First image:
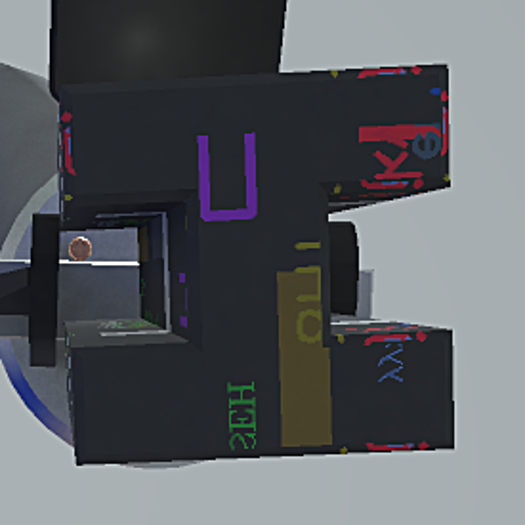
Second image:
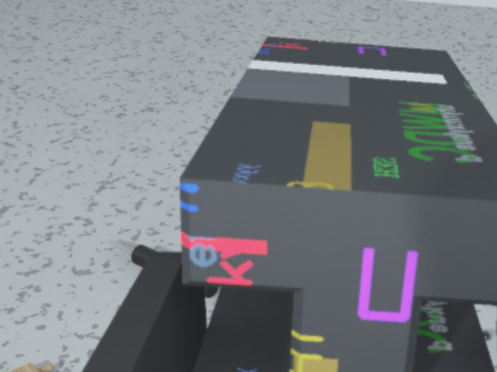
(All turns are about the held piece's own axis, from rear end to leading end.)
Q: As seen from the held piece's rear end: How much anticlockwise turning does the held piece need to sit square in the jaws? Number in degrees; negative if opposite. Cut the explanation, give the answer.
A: 4

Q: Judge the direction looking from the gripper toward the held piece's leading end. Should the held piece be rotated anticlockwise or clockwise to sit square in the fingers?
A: anticlockwise
